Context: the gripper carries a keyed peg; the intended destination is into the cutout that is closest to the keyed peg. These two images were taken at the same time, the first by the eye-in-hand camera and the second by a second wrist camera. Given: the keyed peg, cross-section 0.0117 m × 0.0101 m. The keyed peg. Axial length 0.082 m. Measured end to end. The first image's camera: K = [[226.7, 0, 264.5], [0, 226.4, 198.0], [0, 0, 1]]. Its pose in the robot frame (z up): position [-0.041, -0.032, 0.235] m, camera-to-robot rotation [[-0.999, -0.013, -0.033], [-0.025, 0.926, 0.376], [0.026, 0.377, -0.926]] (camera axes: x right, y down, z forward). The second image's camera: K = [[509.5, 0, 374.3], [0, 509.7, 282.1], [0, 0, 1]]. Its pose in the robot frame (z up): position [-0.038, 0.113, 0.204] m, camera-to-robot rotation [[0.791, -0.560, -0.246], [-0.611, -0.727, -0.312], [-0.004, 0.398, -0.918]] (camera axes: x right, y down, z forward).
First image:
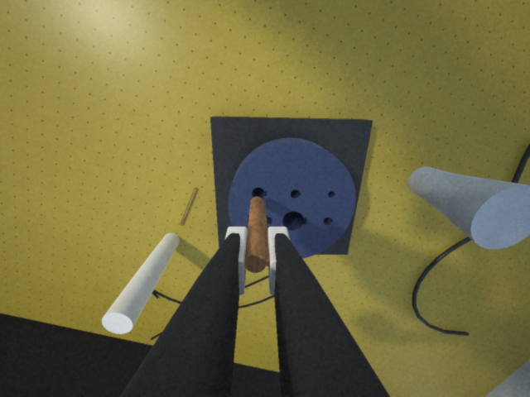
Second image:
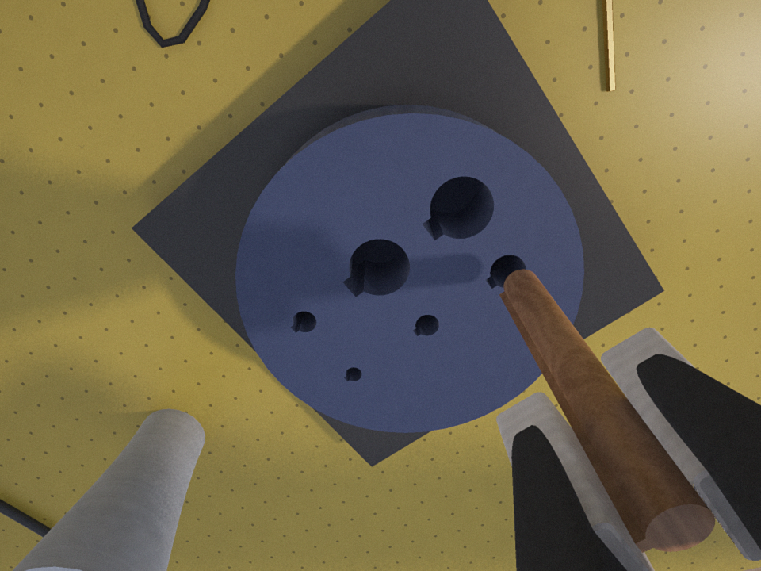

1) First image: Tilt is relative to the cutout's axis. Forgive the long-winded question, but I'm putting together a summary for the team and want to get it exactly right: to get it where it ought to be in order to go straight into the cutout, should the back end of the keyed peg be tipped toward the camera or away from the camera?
Away

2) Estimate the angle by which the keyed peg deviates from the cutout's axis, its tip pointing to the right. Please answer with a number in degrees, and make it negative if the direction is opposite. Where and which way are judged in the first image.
0.1

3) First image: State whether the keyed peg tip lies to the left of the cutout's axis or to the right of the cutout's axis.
Left

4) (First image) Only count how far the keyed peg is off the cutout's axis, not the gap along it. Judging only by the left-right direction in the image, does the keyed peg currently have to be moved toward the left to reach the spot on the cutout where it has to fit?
No

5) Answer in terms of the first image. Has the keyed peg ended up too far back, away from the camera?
Yes

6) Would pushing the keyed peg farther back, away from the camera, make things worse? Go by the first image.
Yes

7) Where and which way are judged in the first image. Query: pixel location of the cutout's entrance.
(258, 193)

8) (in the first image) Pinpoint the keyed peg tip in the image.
(256, 202)

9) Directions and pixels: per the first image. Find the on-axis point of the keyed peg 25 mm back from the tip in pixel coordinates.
(256, 214)

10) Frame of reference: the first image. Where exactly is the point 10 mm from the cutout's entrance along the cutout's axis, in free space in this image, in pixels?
(258, 198)

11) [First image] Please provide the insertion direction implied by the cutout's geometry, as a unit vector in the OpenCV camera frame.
[-0.03, -0.38, 0.93]

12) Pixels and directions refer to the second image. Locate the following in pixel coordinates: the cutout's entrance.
(507, 271)

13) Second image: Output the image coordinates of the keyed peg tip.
(520, 285)

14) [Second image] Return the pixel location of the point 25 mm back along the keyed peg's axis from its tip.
(549, 329)

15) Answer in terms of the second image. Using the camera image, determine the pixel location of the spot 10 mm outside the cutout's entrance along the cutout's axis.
(515, 284)

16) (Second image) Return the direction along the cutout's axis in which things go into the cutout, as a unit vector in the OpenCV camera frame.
[0.00, -0.40, 0.92]

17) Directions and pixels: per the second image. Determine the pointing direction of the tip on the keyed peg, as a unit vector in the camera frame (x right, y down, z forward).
[-0.03, -0.43, 0.90]

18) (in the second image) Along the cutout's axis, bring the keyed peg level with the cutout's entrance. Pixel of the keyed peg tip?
(508, 265)

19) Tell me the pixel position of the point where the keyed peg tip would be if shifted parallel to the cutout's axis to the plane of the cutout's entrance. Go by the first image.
(256, 195)
